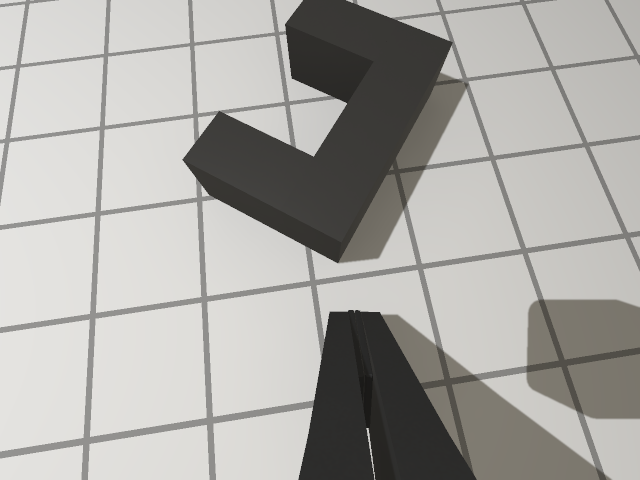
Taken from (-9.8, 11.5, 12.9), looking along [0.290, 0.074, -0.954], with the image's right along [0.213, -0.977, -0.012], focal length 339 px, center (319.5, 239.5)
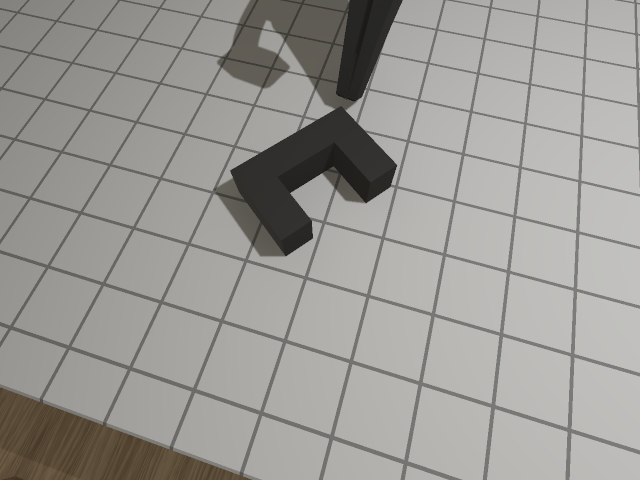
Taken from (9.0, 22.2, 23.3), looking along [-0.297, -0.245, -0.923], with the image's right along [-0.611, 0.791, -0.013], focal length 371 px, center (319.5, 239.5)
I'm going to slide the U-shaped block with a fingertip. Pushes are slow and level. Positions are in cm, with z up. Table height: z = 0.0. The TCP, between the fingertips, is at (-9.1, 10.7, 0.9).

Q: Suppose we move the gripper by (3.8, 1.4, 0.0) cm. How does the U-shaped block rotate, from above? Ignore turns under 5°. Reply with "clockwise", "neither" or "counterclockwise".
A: neither
